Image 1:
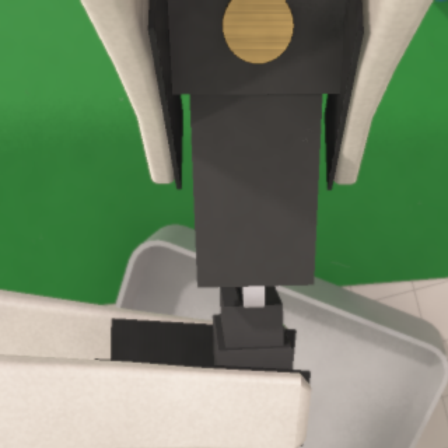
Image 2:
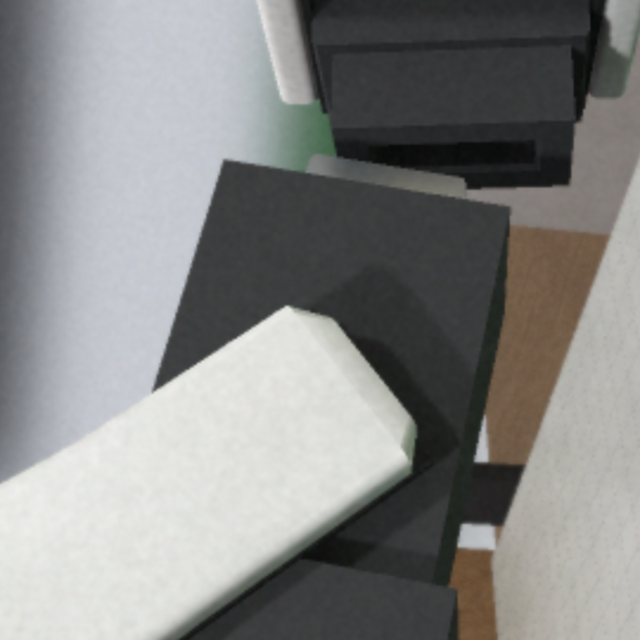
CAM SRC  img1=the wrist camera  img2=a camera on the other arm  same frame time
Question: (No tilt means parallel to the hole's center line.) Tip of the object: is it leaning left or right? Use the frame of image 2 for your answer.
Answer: Right.
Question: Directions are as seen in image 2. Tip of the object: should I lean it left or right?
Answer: Left.
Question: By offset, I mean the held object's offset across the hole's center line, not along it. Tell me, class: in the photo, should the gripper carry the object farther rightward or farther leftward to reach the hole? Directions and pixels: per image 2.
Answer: It should carry it farther rightward.
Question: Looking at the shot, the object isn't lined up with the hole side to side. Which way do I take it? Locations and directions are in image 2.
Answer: Right
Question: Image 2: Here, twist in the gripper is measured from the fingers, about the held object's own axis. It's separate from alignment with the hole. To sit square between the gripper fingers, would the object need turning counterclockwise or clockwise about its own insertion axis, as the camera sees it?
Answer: Clockwise
